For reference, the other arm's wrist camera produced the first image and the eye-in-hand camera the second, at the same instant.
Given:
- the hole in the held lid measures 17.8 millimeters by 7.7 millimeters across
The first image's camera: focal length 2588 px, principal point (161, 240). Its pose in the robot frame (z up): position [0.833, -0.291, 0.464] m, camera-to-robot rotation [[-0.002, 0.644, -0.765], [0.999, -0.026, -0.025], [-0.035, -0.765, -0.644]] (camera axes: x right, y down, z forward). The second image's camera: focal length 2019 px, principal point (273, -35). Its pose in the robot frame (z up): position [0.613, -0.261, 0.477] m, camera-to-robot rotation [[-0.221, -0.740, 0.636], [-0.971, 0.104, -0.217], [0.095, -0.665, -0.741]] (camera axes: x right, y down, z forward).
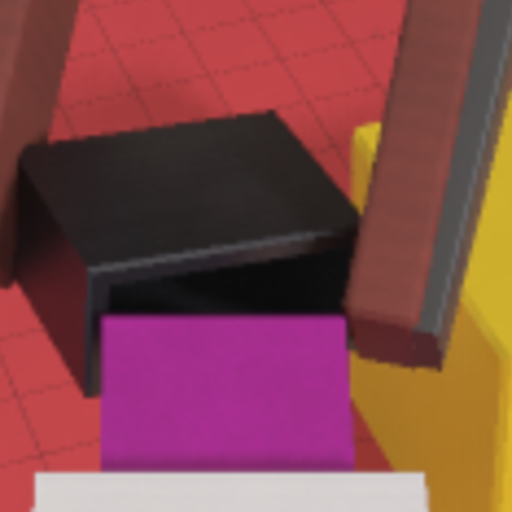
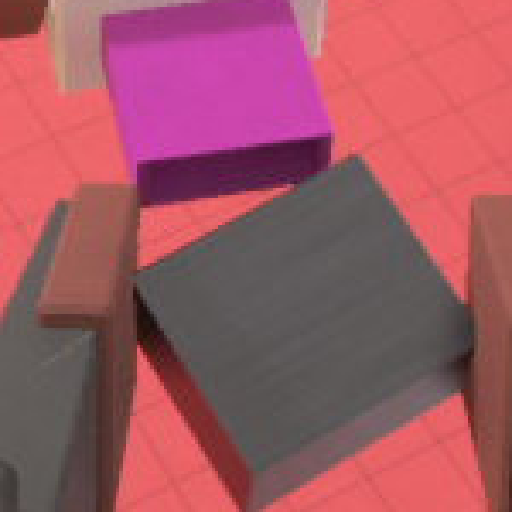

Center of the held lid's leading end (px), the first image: (229, 313)
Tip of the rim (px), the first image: (223, 347)
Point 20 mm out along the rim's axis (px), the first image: (218, 148)
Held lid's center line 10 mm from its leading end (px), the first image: (179, 243)
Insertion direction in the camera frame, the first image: [0.00, 0.70, -0.72]
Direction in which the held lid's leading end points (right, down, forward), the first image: [0.34, 0.48, -0.81]
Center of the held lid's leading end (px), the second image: (241, 239)
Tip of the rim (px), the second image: (234, 171)
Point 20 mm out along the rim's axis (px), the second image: (292, 378)
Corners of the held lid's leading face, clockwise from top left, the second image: (127, 273), (357, 150), (343, 207), (126, 326)
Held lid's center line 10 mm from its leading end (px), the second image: (308, 342)
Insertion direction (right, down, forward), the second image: [-0.23, -0.69, 0.69]
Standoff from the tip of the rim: 5.2 mm
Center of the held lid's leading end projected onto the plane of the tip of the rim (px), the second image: (227, 188)
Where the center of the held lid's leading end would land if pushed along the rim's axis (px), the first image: (230, 368)

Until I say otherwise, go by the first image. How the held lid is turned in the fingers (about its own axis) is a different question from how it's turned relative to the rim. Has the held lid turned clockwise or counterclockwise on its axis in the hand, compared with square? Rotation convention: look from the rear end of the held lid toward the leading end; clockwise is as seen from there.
Clockwise

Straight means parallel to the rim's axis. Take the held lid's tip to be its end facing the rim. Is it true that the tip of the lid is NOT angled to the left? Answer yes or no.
yes

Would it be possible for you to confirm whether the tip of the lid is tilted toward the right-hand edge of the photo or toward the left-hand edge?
It is tilted toward the right-hand edge.

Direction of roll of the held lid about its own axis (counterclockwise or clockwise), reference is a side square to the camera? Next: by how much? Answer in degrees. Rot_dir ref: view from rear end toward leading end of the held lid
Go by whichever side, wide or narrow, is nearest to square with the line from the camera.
31° counterclockwise

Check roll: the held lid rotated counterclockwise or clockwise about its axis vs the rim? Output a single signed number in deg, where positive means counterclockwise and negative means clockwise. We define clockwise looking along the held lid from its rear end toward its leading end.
4

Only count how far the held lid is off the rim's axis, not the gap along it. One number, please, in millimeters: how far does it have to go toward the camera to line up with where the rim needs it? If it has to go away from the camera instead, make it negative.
+2.0 mm

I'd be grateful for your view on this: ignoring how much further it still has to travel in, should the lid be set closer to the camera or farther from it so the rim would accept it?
closer

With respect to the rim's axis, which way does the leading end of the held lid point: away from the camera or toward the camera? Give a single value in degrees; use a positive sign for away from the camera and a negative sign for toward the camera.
-12

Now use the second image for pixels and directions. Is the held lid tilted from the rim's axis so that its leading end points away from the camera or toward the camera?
Toward

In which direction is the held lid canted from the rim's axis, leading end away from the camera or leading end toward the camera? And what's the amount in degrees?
17° toward
